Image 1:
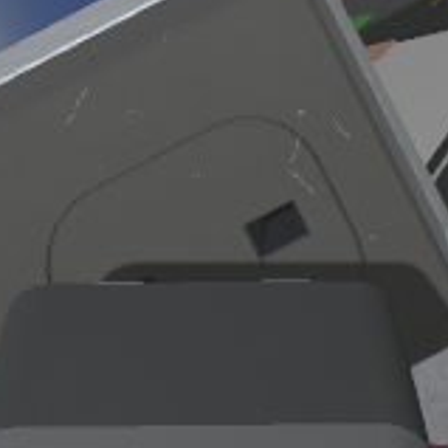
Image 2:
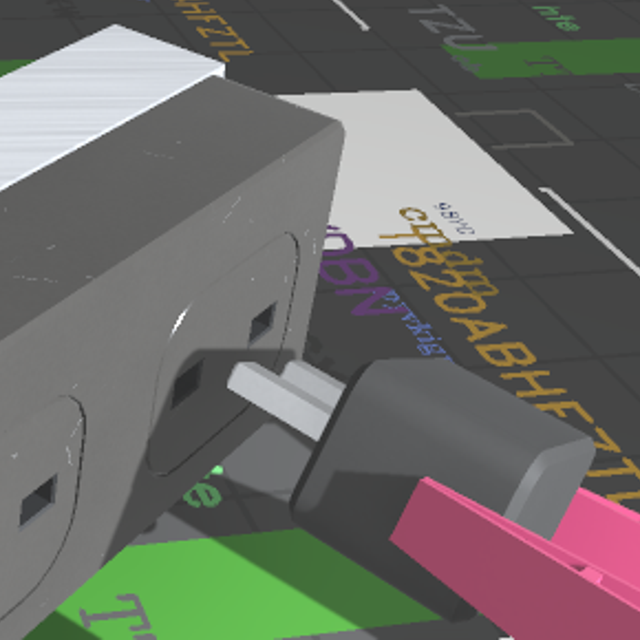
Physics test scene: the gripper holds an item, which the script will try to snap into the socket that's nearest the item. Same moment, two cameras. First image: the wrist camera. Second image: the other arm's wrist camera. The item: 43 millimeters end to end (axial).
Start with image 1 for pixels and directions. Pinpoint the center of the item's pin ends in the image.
(202, 293)
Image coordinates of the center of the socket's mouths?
(206, 268)
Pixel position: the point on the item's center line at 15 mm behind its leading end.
(201, 369)
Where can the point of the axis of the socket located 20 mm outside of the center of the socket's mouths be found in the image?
(199, 350)
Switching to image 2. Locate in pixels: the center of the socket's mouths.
(226, 353)
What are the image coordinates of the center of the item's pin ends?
(264, 371)
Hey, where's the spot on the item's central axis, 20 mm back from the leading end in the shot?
(383, 441)
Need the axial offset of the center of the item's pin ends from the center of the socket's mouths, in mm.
6.7 mm
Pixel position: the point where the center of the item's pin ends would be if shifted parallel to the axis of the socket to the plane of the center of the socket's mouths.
(225, 353)
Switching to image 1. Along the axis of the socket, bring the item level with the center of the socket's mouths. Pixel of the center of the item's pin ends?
(204, 268)
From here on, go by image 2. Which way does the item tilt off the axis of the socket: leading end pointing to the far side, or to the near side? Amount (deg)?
near side, 3°
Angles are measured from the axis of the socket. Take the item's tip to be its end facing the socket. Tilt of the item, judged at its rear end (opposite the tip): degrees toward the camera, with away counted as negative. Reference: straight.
-3°
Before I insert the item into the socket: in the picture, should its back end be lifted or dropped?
Lifted
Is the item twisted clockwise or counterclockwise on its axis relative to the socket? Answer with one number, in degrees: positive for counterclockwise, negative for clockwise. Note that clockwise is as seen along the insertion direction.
-27
